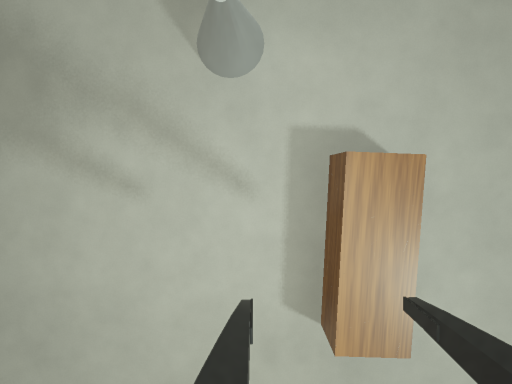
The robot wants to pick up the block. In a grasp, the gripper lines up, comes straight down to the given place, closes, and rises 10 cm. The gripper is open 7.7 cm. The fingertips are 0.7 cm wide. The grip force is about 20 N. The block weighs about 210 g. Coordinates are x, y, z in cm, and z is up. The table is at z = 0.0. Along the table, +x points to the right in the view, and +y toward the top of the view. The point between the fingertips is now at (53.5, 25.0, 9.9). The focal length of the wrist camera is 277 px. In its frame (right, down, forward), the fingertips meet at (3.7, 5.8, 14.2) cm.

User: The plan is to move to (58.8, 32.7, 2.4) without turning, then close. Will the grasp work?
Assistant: Yes.

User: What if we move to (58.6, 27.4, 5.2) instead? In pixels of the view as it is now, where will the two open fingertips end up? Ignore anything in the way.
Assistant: (329, 237) and (442, 235)

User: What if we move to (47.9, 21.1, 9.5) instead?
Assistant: (150, 371) and (293, 369)

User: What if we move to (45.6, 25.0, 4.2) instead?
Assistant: (143, 267) and (250, 266)

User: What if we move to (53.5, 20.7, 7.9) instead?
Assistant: (253, 360) and (382, 358)
